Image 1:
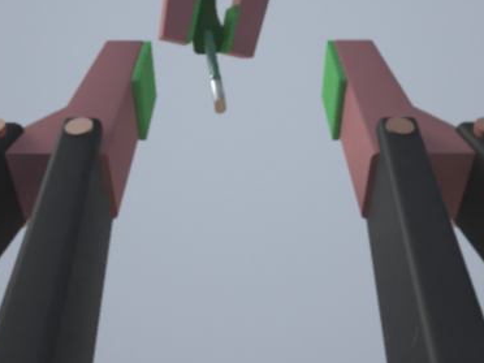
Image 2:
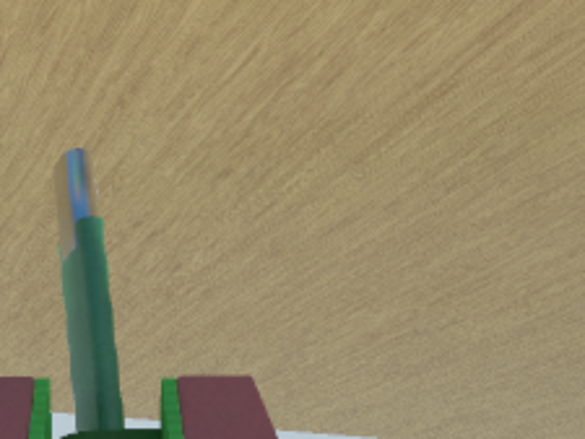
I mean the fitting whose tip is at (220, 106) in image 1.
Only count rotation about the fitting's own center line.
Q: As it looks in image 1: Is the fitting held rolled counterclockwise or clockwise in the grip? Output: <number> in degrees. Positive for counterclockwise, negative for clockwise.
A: 19
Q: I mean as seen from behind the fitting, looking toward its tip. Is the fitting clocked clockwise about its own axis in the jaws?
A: Yes
